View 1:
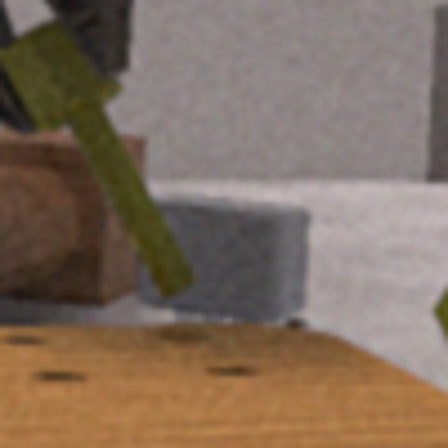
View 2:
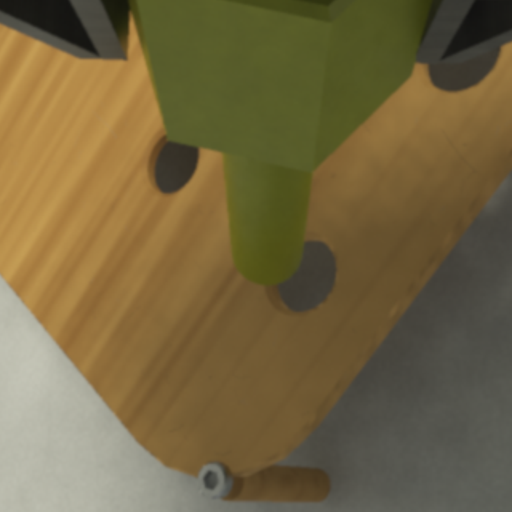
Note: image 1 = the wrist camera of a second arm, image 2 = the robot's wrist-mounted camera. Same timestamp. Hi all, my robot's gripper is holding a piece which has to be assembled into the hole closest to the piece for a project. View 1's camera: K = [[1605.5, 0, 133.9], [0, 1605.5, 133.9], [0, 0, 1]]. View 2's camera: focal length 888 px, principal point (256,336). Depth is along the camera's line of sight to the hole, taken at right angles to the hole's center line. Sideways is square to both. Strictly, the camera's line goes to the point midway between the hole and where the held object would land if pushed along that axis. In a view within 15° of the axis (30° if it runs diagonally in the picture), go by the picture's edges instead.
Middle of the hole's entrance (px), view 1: (184,336)
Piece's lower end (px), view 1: (180,290)
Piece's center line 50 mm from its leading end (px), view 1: (60,70)
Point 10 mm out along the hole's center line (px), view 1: (186,285)
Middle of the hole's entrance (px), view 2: (300,273)
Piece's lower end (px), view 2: (267,251)
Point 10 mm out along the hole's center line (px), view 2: (254,254)
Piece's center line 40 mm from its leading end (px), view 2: (270,54)
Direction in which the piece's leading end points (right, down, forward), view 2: [0.01, 0.25, 0.97]
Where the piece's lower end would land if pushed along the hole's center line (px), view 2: (307,269)
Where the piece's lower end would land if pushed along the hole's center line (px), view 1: (178,336)
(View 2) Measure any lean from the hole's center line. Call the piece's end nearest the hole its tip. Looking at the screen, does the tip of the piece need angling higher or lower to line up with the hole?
Higher
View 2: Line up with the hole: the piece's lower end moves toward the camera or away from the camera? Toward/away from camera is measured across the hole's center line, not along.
Away
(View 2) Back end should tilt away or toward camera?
away
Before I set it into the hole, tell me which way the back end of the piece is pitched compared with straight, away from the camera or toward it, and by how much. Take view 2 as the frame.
Toward the camera by 29°
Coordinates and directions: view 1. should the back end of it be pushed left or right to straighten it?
right
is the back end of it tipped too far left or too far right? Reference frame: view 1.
left
